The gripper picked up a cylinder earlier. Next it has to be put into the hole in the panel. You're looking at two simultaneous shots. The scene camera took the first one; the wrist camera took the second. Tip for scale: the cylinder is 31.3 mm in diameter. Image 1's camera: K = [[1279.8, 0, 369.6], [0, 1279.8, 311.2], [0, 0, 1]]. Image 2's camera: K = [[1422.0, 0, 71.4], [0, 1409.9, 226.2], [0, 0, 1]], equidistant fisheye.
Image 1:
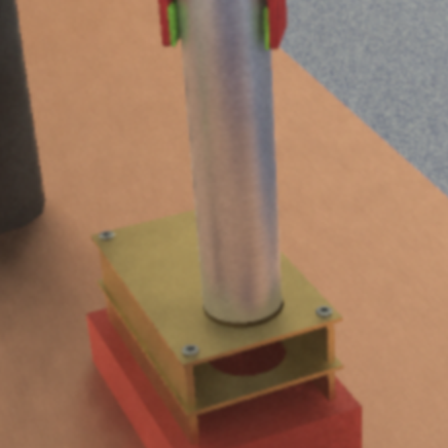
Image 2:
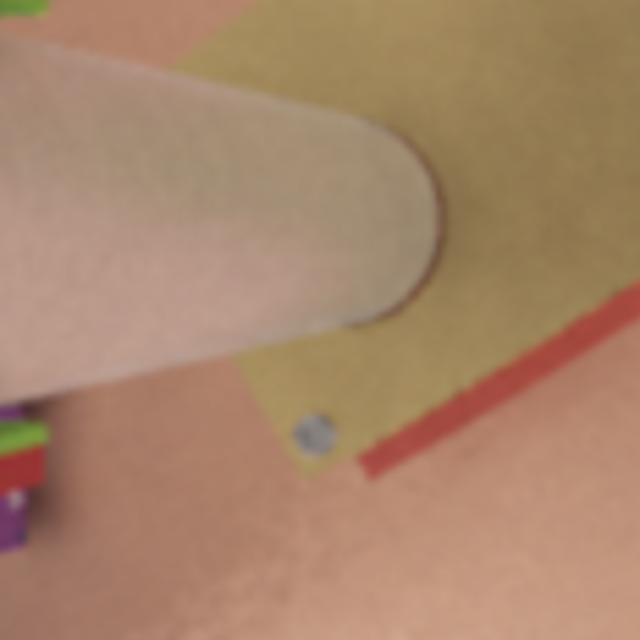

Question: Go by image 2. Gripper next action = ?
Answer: It's lined up and straight, so slide it straight in.
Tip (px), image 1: [242, 300]
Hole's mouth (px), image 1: [243, 305]
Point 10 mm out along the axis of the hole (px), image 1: [242, 283]
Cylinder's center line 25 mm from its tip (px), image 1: [239, 245]
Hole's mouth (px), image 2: [341, 222]
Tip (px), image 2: [336, 220]
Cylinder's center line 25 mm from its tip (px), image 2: [280, 220]
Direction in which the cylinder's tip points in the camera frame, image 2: [0.47, 0.00, 0.88]
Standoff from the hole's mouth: 2 mm
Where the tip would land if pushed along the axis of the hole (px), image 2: [341, 220]
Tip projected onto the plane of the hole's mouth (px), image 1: [242, 305]
